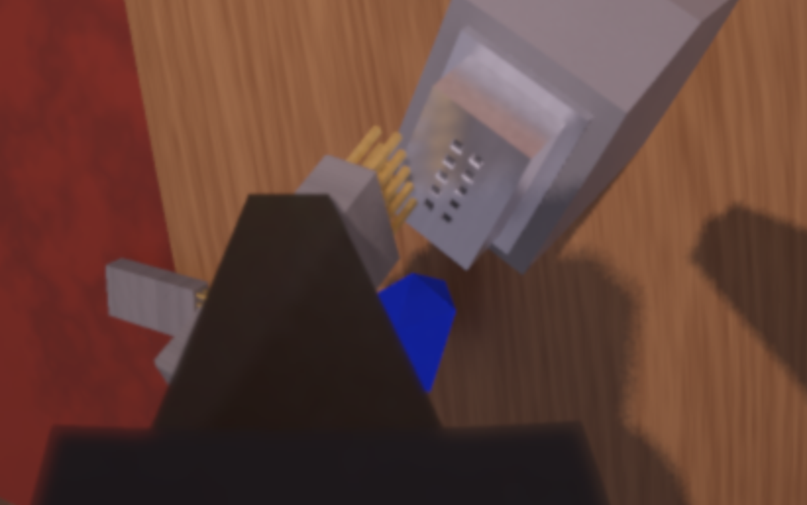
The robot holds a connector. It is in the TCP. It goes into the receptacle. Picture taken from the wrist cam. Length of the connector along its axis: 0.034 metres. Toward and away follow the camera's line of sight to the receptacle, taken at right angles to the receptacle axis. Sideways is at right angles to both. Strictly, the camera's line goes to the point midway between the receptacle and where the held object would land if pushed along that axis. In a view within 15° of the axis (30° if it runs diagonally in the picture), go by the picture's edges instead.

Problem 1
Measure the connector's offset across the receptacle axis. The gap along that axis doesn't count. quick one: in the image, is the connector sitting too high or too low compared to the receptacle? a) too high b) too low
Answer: a
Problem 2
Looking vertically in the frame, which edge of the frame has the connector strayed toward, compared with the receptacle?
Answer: The top edge
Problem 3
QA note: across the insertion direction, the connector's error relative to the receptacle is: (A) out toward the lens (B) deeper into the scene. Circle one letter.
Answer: B
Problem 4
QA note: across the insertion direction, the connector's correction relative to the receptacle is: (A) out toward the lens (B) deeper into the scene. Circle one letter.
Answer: A
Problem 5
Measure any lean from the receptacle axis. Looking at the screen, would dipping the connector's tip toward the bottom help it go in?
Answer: Yes
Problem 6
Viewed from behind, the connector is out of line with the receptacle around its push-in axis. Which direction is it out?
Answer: Counterclockwise
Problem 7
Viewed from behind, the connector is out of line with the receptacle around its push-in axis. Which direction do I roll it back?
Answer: Clockwise
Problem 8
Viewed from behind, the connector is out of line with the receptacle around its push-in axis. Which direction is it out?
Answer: Counterclockwise
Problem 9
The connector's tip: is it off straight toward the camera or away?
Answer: Toward, by 8°.
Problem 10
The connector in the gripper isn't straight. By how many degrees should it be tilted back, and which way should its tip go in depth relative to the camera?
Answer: 8°, tip away from the camera
